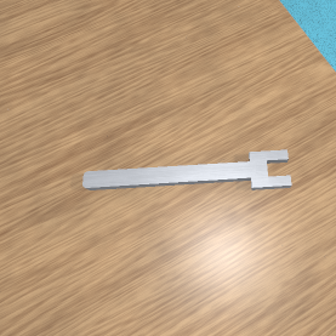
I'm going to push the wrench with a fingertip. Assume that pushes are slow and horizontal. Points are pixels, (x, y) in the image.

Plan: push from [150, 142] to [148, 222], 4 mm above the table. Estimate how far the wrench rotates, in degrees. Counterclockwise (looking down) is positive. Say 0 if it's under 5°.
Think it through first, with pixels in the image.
In the image, it goes mostly down.
The center of mass is at [197, 174].
The push's line passes left of the center of mass.
Pushing down, left of the center of mass, turns it counterclockwise.
Answer: 33
